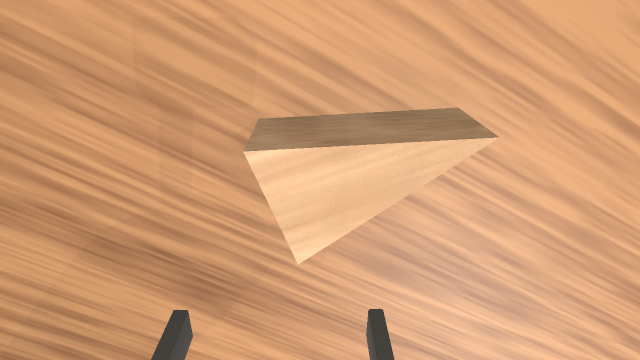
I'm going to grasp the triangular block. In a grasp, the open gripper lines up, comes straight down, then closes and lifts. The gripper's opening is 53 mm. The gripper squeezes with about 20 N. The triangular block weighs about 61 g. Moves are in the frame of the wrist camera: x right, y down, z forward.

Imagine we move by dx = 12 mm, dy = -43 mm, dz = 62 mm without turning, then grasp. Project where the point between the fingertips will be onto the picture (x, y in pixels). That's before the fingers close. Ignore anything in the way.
(319, 180)

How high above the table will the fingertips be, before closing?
11 mm

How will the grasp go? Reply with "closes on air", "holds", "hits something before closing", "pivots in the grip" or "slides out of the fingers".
hits something before closing
